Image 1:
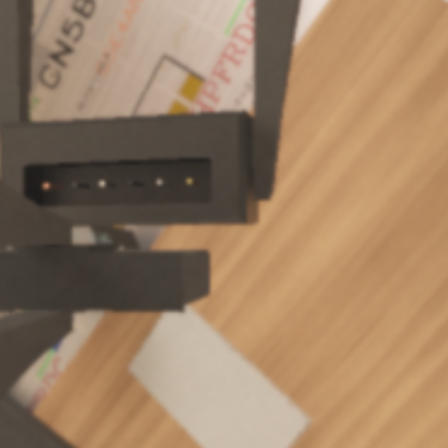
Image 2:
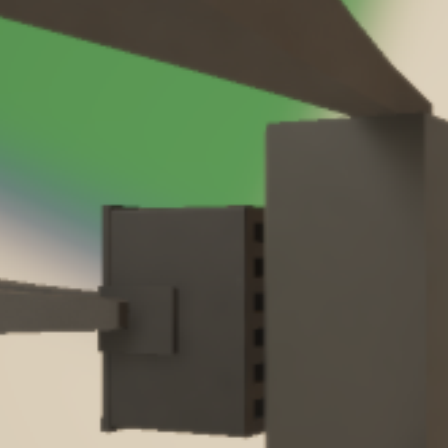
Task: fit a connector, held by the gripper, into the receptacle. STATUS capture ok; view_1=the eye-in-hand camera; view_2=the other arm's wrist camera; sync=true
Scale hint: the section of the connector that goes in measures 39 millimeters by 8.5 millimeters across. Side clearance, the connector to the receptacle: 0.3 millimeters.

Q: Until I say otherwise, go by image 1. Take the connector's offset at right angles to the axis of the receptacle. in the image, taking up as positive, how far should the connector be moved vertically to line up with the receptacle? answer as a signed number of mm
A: +17 mm
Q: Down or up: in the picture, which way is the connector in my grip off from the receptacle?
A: down
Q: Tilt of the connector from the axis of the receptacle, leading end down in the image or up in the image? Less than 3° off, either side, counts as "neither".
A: neither
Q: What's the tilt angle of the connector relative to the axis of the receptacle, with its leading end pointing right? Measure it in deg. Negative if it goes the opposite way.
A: 0
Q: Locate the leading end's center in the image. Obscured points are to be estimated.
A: [103, 272]
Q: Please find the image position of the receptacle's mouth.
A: [114, 182]
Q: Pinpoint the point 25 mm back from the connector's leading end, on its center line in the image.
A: [61, 279]
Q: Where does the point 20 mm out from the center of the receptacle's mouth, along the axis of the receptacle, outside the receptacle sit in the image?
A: [85, 177]
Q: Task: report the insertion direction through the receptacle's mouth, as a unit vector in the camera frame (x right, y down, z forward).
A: [0.35, -0.03, 0.94]
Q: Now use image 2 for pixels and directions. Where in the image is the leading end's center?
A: [259, 320]
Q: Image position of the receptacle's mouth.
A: [307, 309]
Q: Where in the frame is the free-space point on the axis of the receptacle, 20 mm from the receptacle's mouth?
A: [192, 307]
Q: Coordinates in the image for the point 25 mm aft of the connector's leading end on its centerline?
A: [139, 317]
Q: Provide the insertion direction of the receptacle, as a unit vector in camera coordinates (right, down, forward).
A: [0.91, -0.01, -0.41]
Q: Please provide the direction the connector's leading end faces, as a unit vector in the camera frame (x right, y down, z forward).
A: [0.91, -0.01, -0.41]
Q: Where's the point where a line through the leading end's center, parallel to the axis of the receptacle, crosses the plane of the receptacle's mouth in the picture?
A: [358, 322]
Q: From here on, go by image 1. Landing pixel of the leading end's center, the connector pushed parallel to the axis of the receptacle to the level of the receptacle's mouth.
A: [128, 268]
